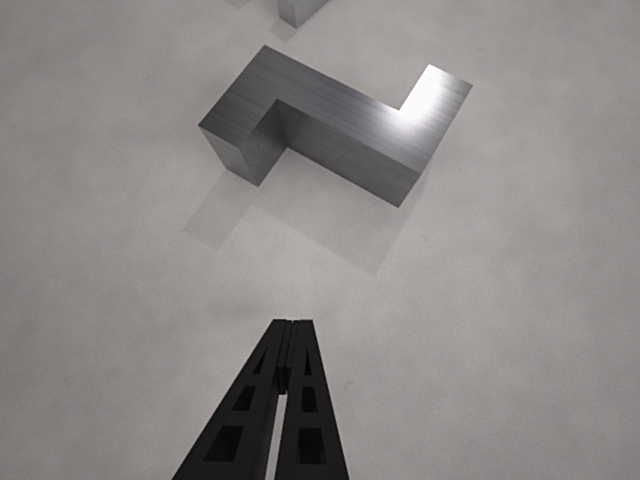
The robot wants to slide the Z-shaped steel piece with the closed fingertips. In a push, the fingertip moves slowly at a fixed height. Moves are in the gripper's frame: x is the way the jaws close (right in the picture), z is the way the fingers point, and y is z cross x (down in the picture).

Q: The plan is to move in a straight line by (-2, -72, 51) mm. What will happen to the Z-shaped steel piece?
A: It slides, and turns clockwise by about 20° (seen from above).

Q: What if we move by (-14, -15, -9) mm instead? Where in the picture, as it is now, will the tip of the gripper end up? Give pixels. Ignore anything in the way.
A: (241, 308)

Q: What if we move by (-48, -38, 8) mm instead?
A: (140, 214)

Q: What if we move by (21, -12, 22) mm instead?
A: (352, 272)

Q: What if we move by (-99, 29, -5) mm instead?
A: (16, 403)

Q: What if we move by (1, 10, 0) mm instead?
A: (296, 356)
